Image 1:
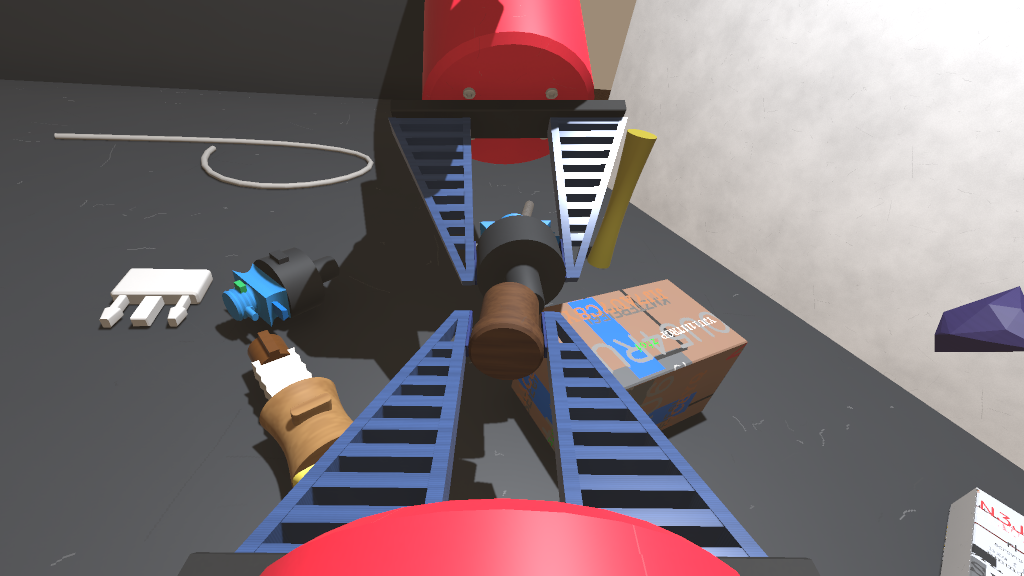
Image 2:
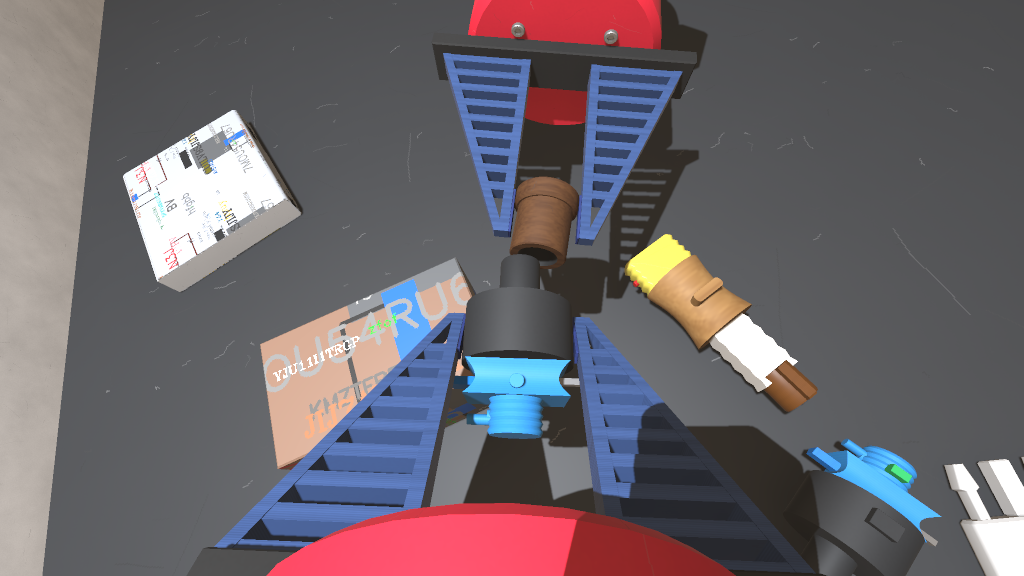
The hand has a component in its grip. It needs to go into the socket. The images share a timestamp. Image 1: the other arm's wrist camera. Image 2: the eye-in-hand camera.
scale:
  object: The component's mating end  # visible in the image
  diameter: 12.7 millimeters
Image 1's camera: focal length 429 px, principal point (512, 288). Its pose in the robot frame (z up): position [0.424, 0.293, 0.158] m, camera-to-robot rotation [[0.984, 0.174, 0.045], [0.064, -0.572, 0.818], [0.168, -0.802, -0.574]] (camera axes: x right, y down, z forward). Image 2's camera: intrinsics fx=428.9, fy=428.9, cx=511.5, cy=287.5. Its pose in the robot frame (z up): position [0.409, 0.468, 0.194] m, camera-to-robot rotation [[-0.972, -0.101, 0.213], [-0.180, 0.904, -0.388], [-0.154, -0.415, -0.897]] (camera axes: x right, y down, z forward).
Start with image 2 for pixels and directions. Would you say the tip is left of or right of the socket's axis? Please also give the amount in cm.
0.49 cm left
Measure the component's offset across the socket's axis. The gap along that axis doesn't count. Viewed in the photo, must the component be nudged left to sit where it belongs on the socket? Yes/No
No
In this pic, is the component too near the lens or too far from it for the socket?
Too far
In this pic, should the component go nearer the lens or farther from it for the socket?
Nearer
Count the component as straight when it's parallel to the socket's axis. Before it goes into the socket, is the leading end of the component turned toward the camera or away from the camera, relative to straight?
away
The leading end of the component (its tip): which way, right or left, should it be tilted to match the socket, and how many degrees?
Right, 8°
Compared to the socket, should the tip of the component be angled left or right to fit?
Right.
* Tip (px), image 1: (526, 306)
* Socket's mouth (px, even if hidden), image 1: (510, 304)
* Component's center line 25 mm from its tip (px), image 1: (519, 264)
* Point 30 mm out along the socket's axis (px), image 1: (515, 259)
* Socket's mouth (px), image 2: (537, 257)
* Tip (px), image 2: (520, 263)
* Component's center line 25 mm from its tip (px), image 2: (518, 337)
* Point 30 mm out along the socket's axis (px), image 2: (521, 347)
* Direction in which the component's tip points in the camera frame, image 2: [0.04, -0.91, 0.42]
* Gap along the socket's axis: 0.23 cm
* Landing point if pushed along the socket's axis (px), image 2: (521, 257)
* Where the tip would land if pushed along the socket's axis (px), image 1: (526, 310)
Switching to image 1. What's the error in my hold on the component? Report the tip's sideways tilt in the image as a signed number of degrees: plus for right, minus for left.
8°
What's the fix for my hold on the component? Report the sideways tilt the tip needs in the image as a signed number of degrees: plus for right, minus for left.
-8°
